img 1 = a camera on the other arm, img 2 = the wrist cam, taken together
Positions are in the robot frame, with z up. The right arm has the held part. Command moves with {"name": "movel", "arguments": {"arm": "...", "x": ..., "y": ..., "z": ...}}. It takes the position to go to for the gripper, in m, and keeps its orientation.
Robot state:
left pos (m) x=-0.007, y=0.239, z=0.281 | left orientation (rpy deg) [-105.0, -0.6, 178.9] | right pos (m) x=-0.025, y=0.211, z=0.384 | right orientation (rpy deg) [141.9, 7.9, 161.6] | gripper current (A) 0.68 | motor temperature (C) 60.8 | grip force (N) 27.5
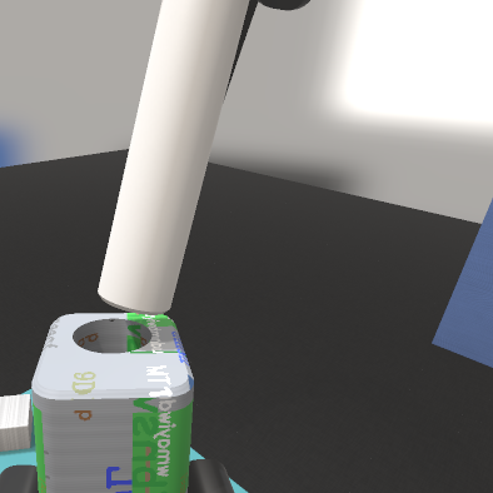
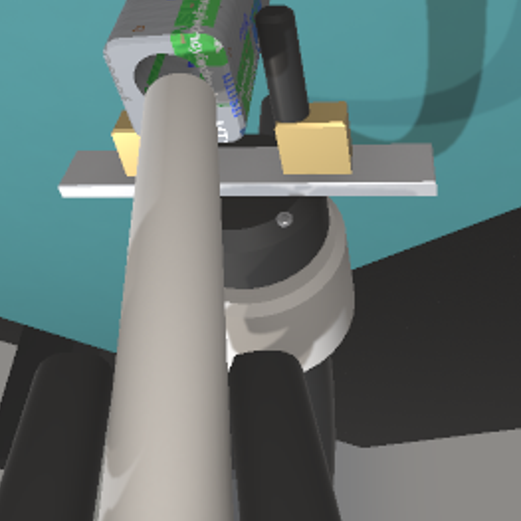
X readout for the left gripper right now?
-0.007 m
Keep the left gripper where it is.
{"name": "movel", "arguments": {"arm": "left", "x": -0.007, "y": 0.239, "z": 0.281}}
